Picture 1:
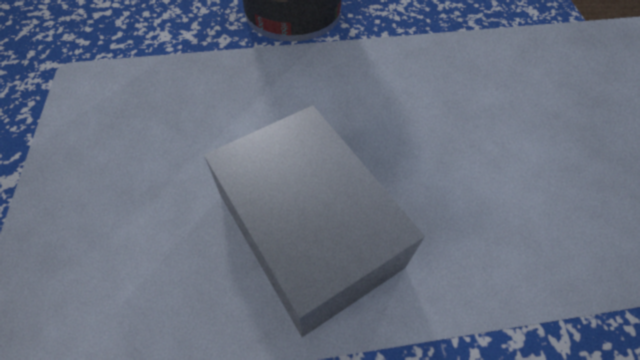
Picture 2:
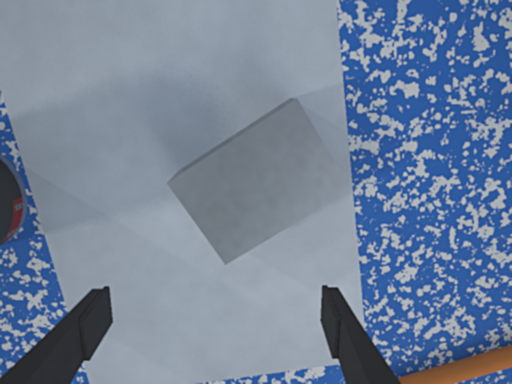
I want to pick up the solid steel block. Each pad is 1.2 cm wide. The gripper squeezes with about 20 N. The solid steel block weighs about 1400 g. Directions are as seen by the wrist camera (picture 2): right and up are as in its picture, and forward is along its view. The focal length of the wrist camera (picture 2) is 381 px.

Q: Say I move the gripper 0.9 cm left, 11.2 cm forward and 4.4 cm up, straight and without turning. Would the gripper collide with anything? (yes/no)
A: yes
